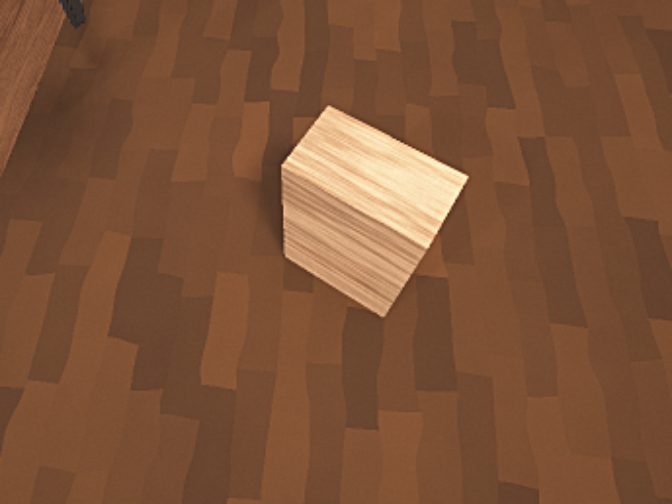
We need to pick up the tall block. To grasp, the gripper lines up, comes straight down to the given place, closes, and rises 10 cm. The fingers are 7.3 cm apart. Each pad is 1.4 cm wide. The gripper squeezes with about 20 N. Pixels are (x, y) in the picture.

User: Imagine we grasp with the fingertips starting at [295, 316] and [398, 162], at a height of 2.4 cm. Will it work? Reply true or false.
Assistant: true
